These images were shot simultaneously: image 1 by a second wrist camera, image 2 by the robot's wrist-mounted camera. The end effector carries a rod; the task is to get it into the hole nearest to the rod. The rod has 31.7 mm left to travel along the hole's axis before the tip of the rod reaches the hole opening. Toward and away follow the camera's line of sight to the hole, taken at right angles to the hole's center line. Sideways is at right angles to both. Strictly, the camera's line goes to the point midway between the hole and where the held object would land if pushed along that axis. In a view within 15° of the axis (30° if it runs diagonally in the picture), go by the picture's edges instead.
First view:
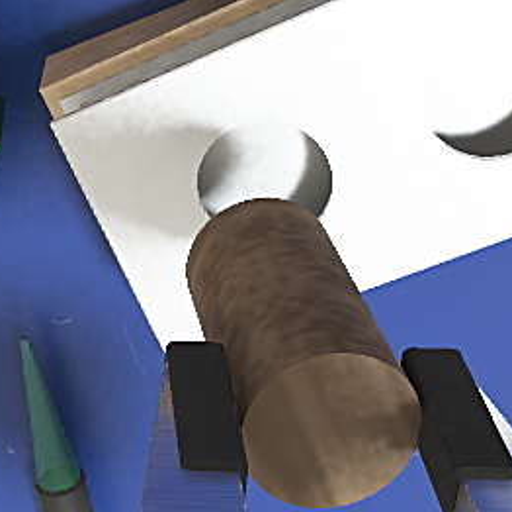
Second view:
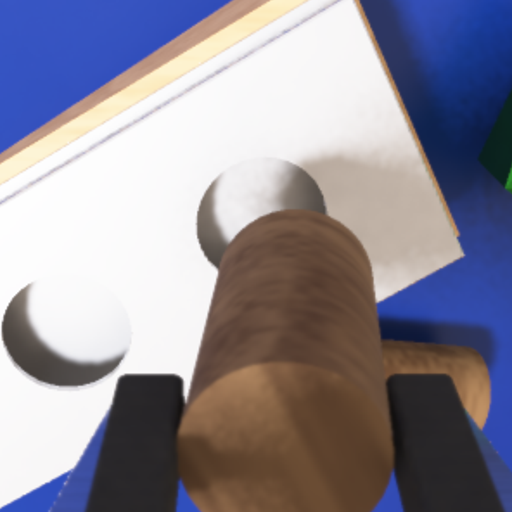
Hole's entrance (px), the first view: (264,185)
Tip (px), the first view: (259,266)
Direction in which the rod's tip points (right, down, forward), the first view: [-0.05, -0.50, 0.87]
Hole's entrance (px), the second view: (262,223)
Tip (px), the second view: (295,284)
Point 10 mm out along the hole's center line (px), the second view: (271,243)
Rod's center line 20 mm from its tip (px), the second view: (291,341)
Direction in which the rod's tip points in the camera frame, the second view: [0.07, -0.52, 0.85]
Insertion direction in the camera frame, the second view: [-0.13, -0.52, 0.85]
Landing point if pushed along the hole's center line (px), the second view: (263,217)
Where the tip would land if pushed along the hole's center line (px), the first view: (262,190)
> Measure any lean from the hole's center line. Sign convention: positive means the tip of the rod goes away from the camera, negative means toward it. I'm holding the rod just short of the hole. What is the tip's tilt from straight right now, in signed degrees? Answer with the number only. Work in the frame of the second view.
5
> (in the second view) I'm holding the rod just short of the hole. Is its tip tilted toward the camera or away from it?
Away from the camera.
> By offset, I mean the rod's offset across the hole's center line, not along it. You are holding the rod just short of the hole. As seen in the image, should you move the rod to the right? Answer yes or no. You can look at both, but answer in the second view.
No
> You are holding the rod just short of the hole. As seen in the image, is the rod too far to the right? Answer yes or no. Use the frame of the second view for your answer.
Yes
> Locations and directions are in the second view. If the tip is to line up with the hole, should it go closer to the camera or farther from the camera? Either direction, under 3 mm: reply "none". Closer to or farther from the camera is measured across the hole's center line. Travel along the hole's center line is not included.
none
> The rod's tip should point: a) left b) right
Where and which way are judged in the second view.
a
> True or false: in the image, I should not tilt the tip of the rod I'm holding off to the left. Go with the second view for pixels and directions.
False
